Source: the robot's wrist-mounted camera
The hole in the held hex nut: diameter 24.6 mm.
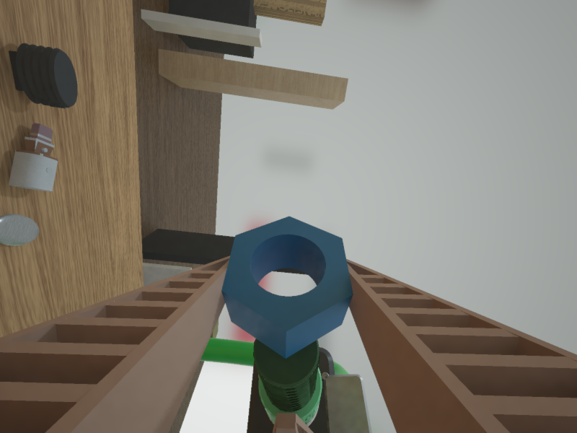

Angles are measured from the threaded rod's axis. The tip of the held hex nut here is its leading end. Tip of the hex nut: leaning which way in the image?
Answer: Left
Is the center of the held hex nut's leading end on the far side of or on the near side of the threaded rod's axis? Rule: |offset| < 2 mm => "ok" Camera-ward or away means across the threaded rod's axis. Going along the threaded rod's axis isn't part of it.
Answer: far side
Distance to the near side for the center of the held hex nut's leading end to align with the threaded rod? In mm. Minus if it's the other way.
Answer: 16
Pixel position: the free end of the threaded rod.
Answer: [286, 347]
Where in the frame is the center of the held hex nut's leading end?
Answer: [287, 294]
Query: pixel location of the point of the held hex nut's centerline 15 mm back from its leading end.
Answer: [287, 271]
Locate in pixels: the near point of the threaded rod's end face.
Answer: [289, 383]
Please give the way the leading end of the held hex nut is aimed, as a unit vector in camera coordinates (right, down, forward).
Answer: [-0.02, 0.74, 0.67]
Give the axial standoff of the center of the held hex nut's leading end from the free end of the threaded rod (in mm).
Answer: 6
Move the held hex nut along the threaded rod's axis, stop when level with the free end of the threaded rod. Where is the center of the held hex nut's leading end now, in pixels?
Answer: [287, 302]
